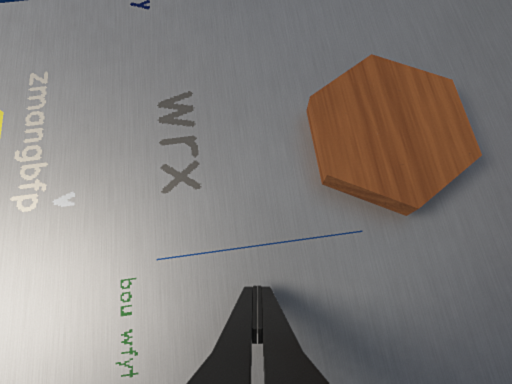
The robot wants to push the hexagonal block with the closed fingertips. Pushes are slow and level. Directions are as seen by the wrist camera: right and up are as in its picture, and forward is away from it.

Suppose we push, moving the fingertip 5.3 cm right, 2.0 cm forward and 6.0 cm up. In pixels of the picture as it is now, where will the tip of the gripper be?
(370, 150)

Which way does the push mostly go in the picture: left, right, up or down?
up

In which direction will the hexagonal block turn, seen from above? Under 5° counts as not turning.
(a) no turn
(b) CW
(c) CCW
a
